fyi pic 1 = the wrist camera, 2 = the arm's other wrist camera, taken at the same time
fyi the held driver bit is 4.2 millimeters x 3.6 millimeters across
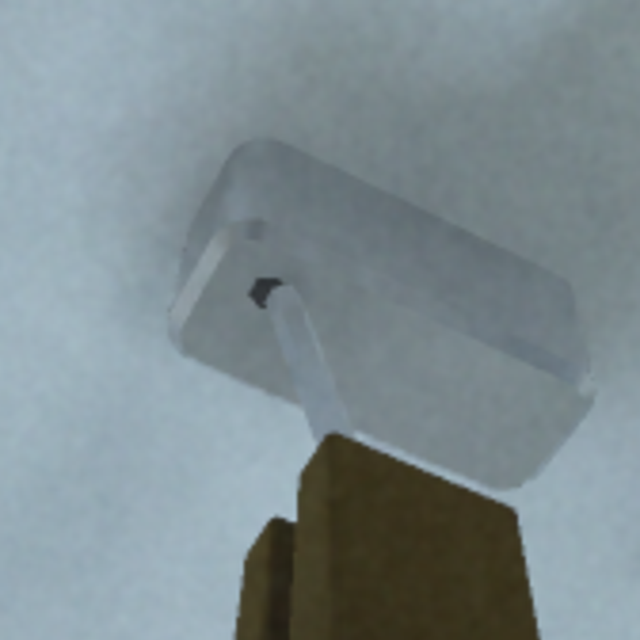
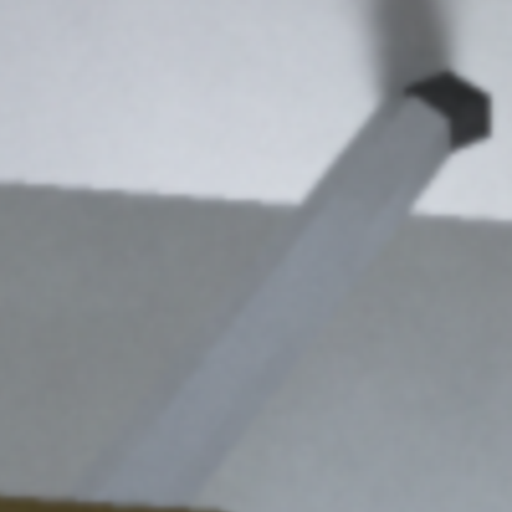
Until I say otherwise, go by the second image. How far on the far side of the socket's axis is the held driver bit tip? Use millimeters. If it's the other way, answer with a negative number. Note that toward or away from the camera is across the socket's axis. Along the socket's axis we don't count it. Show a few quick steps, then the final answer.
The second image: tip at [416, 128], socket at [448, 112]
The first image: tip at [282, 297], socket at [268, 293]
Let g be the gap along the axis, d the offset away from the second image's camera, and s the offset to the right in the second image
s ≈ -1.2 mm
In the second image it looks 1.1 mm out along the axis: 0.5 g + 0.86 d + 0.01 s = 1.1
In the first image it looks 0.3 mm out along the axis: 0.54 g - 0.69 d - 0.48 s = 0.3
Solving: g = 0.7 mm, d = 0.9 mm
=> 0.9

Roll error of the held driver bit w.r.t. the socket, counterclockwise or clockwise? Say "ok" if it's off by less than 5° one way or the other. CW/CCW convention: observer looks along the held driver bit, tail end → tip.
ok

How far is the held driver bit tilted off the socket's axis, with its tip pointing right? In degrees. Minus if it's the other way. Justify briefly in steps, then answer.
Tip at [416, 128]
20 mm back along its center line: [230, 368]
If it were straight, that would be at [348, 357]
The difference has a component of 111.3 px left
At about 23.89 px/mm, that's 111.3 / 23.89 = 4.7 mm
Its tail end leans asin(4.7 / 20) = 14° that way, so its tip points right
=> 14

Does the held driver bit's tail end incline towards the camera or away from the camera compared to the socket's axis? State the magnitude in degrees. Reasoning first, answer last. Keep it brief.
Tip at [416, 128]
20 mm back along its center line: [230, 368]
If it were straight, that would be at [348, 357]
The difference has a component of 53.2 px away from the camera
At about 18.92 px/mm, that's 53.2 / 18.92 = 2.8 mm
Its tail end leans asin(2.8 / 20) = 8° that way, so its tip points towards the camera
=> Away, 8°

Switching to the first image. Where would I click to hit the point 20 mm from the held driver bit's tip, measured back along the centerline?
[324, 408]

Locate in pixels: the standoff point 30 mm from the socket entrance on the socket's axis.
[249, 460]

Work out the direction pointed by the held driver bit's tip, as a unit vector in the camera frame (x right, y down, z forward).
[-0.26, -0.54, 0.80]

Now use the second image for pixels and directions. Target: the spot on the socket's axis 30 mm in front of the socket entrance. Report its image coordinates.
[345, 477]

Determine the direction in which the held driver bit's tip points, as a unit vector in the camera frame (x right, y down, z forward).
[0.27, -0.61, 0.75]

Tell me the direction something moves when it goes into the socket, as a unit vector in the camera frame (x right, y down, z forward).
[0.00, -0.59, 0.81]

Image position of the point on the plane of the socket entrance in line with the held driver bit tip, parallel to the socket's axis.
[418, 121]

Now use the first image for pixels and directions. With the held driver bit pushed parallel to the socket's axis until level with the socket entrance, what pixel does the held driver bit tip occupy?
[282, 294]

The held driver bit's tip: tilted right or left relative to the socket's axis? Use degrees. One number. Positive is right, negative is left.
-16

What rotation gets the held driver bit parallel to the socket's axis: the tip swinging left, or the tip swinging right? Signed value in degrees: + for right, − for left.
16
